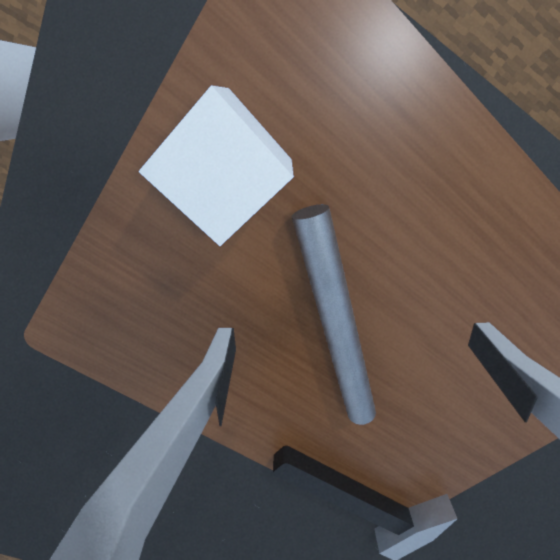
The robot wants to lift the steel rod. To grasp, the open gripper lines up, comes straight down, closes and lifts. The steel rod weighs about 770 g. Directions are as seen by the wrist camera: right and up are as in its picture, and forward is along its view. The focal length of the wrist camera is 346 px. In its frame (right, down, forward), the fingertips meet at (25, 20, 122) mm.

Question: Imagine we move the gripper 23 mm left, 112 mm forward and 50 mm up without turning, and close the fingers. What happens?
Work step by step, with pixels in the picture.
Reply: Open fingertips: (222, 236) and (344, 233)
Their height above the table: 14 mm
Way in: clear.
The fingers overlap it by 11 mm from their tips.
Width at the pads: 29 mm
Once gripped, the pads press on it about 20° from head-on.
Weight: about 770 g
Center of mass: (339, 328), 82 mm horizontally from the middle of where it's gripped
That's more twist than the pads can resist.
Answer: It swings in the fingers, since they grip too far from its center of mass.
